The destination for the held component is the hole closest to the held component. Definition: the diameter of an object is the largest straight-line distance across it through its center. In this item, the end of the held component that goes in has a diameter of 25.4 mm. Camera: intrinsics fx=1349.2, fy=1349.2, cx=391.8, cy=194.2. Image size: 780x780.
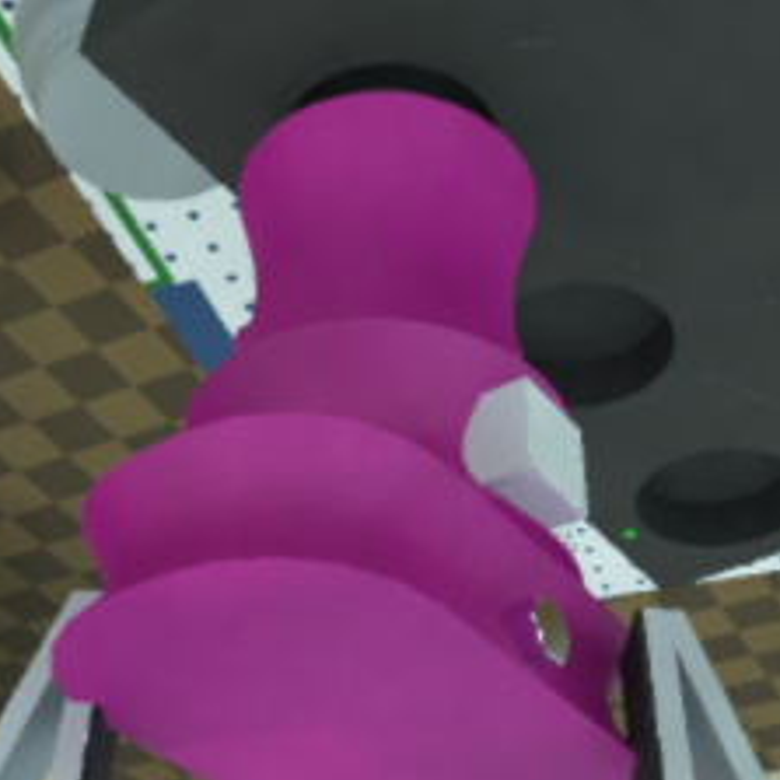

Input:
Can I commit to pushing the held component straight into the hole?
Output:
Yes. It's lined up and straight, so slide it straight in.

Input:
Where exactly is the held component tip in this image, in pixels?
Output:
[388, 159]

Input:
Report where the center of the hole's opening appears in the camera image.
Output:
[391, 151]

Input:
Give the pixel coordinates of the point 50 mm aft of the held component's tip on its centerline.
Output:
[375, 506]

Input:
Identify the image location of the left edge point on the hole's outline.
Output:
[280, 148]

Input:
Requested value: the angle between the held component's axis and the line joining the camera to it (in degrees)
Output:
41.8 degrees

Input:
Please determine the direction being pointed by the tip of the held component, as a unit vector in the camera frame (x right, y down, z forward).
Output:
[0.02, -0.69, 0.73]

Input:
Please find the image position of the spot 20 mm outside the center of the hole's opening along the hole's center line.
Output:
[387, 269]

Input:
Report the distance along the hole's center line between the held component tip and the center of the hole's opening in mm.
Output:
1.0 mm

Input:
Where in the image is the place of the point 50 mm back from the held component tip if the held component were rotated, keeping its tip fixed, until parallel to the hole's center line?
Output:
[377, 506]

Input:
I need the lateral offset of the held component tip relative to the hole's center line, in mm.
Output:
0.5 mm
